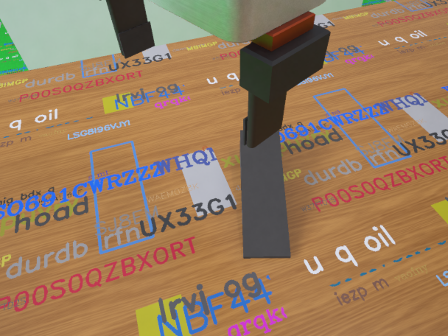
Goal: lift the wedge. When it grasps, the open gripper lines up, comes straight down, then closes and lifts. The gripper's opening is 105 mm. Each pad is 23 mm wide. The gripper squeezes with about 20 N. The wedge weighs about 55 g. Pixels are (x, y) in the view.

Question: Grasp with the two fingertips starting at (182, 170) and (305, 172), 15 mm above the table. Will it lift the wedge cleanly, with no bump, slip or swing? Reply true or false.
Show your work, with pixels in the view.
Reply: Way in: clear.
The fingers overlap it by 8 mm from their tips.
Width at the pads: 34 mm
Once gripped, the pads press on it head-on.
Weight: about 55 g
Center of mass: (261, 177), 3 mm horizontally from the middle of where it's gripped
The pads can hold that.
Answer: true
